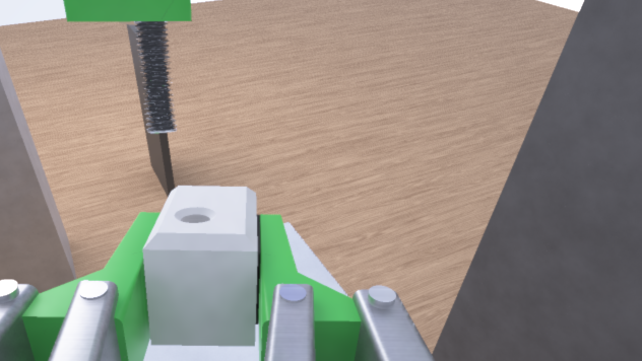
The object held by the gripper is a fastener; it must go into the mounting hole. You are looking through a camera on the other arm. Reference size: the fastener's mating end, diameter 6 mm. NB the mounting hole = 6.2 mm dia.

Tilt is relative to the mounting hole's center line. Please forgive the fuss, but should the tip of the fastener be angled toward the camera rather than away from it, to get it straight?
No

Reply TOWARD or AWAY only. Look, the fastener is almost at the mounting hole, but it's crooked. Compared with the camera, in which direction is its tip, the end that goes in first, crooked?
TOWARD

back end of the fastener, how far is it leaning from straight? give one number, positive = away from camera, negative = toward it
+7°

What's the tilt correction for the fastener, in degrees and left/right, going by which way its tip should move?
3° left

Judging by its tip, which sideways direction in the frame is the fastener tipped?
Right

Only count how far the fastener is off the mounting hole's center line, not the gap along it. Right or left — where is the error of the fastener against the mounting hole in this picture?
Left

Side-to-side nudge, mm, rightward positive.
6 mm

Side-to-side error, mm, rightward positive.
-6 mm
